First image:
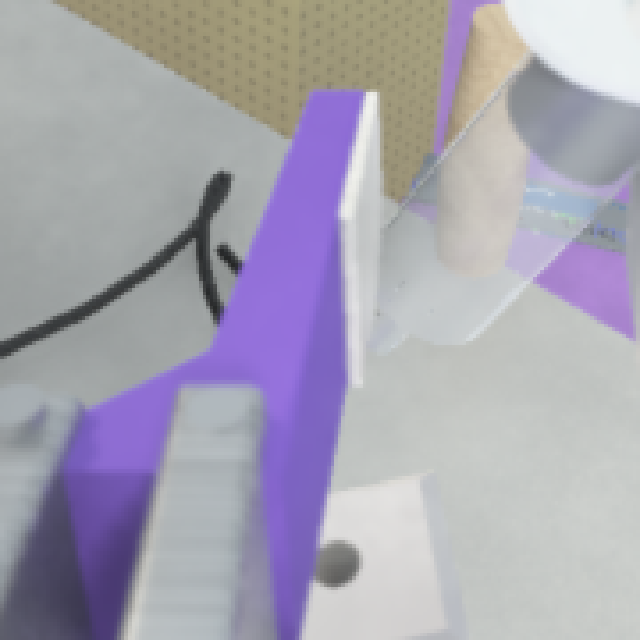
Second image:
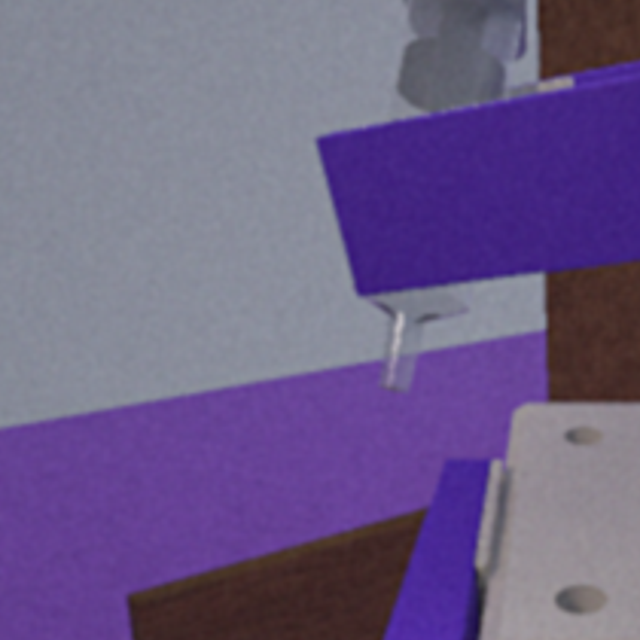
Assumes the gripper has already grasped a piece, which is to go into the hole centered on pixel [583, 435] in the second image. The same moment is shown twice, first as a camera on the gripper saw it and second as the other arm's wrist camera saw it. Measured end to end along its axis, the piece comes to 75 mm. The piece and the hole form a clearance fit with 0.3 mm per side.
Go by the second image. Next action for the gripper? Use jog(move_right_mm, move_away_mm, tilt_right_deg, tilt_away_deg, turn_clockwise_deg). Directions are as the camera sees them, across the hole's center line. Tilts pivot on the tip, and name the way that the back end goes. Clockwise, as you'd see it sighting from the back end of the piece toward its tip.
jog(26.5, -11.9, -13, -32, 0)
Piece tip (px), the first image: (378, 339)
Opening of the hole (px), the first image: (336, 563)
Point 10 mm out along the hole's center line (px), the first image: (323, 514)
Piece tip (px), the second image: (393, 389)
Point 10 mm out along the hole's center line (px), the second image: (583, 369)
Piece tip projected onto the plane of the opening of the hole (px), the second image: (395, 408)
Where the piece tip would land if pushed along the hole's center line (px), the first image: (381, 355)

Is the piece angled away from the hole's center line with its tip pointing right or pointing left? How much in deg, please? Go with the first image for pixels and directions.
Left, 32 deg

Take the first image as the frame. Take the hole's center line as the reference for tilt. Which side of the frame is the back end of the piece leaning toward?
Right

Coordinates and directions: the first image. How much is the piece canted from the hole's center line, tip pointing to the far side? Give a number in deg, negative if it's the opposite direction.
12

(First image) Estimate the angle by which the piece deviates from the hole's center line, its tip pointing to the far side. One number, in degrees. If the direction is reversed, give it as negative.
12
